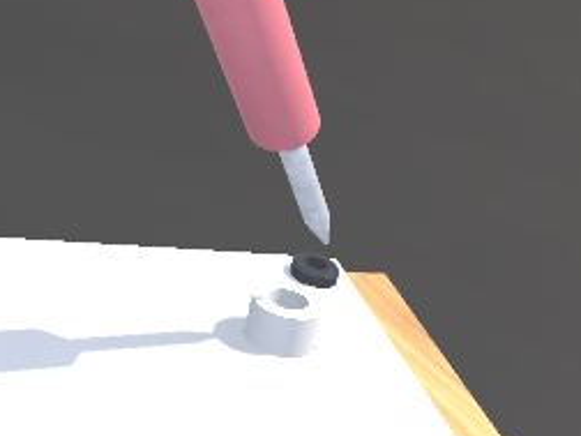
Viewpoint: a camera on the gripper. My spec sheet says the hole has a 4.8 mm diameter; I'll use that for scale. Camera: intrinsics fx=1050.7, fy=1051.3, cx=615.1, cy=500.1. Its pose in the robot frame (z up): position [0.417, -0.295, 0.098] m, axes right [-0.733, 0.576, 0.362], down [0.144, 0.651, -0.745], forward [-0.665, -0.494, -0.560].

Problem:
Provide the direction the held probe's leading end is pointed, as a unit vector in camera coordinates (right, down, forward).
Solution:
[-0.01, 0.44, 0.90]

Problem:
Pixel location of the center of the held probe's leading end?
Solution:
[326, 243]

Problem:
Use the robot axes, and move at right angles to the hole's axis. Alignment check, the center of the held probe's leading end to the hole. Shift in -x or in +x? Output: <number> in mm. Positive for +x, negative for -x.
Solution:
3

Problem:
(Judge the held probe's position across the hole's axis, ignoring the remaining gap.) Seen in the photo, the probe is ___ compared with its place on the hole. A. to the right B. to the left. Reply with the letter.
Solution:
A

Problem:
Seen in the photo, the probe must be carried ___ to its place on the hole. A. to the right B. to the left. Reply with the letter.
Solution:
B

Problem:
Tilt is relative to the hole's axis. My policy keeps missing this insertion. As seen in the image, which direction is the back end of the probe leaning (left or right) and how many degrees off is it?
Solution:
Left, 21 degrees

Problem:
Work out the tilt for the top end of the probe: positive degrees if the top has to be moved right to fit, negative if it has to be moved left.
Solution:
+21°

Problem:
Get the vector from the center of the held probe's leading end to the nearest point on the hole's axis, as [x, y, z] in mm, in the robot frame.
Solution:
[3.0, -0.5, 0.0]

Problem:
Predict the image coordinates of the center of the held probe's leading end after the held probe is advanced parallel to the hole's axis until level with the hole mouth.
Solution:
[312, 301]

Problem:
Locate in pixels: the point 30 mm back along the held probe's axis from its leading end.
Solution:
[252, 34]

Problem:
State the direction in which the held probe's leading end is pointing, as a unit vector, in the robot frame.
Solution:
[-0.52, -0.16, -0.84]

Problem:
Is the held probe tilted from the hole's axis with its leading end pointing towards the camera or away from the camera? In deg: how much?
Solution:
Away, 26°

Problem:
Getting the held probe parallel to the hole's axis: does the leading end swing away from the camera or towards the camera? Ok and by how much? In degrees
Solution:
Towards, 26°

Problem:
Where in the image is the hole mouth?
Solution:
[288, 299]

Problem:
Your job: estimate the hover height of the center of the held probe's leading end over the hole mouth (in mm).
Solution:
8 mm

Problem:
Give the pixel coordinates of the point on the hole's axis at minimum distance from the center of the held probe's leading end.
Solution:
[301, 240]
